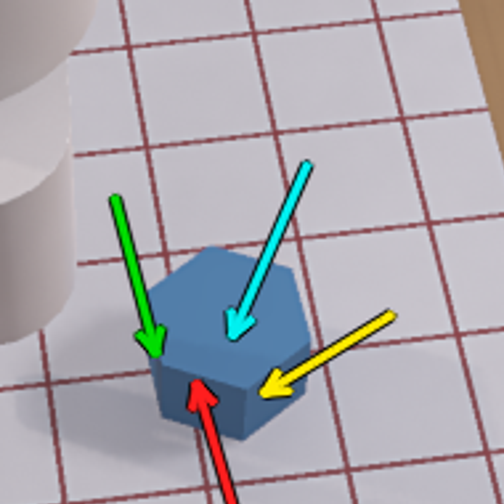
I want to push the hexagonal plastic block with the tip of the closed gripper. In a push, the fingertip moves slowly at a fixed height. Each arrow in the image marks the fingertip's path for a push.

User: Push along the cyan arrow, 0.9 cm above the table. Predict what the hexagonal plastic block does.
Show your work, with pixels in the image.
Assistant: The push goes from (306, 165) to (232, 335).
In the image, it goes mostly down.
The center of mass is at (226, 343). Projected to the push's height, it's at (225, 352).
The push's line passes through the center of mass.
Pushing down, through the center of mass, slides it with almost no turn.
Answer: It slides along with almost no turn.
